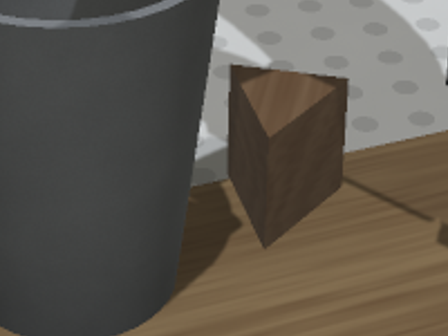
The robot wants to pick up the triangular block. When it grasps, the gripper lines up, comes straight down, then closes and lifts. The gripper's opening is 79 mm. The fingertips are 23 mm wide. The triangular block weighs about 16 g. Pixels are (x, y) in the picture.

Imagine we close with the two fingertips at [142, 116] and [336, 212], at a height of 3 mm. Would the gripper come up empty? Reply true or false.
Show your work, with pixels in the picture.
Way in: clear.
The fingers overlap it by 38 mm from their tips.
Width at the pads: 32 mm
Once gripped, the pads press on it head-on.
Weight: about 16 g
Center of mass: [280, 148], 6 mm horizontally from the middle of where it's gripped
The pads can hold that.
Answer: false
